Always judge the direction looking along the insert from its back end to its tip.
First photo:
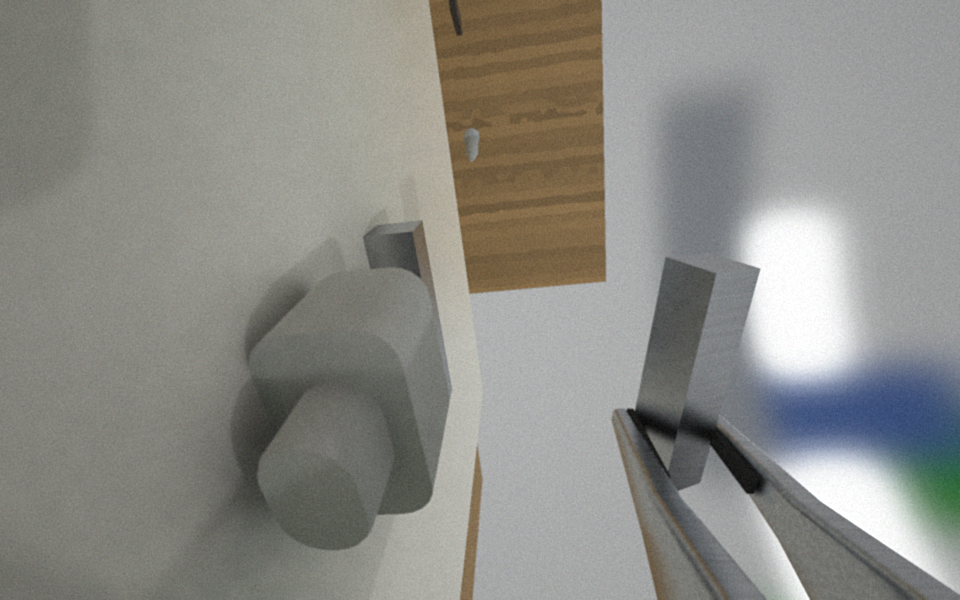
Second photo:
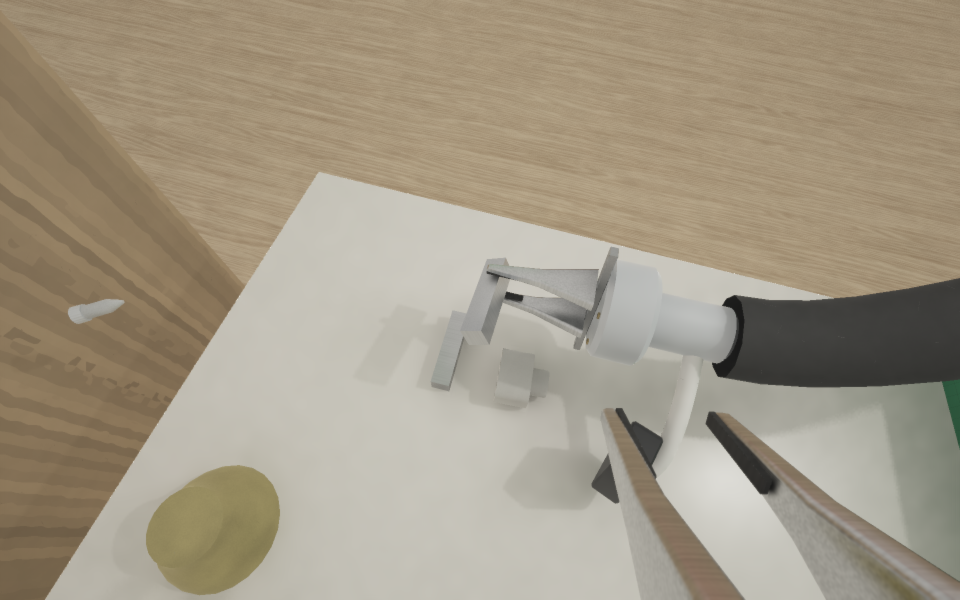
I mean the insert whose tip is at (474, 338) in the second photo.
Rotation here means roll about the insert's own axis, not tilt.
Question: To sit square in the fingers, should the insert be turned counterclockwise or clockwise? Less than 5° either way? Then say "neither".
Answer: counterclockwise
